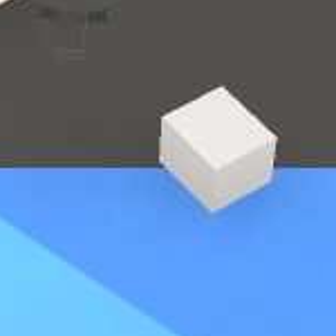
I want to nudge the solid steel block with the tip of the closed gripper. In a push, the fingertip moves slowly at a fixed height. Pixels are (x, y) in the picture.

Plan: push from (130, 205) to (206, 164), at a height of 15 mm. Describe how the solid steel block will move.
It slides, and turns counterclockwise by about 10° (seen from above).
